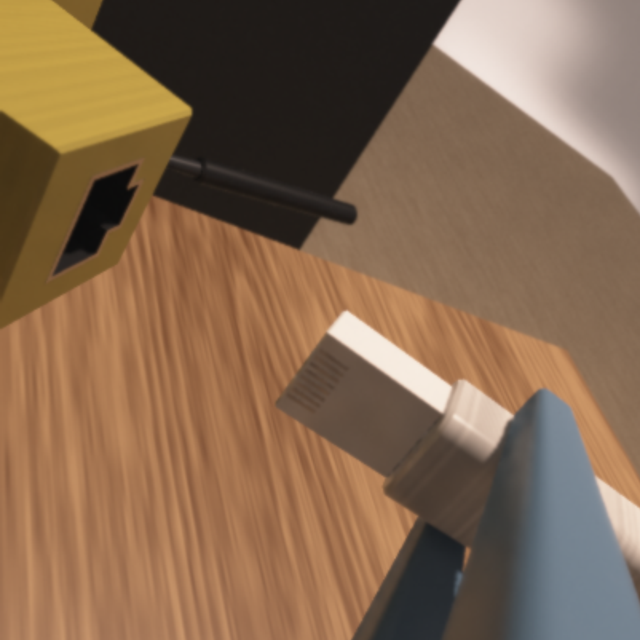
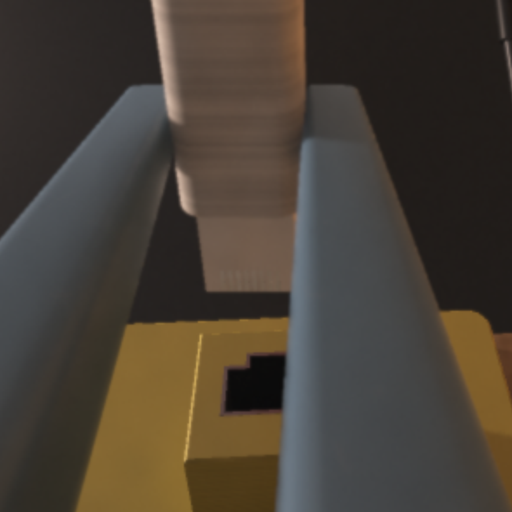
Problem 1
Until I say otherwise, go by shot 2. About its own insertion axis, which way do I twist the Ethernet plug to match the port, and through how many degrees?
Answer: Counterclockwise, through 3 degrees.
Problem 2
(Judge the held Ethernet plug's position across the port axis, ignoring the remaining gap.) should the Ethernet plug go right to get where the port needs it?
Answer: yes
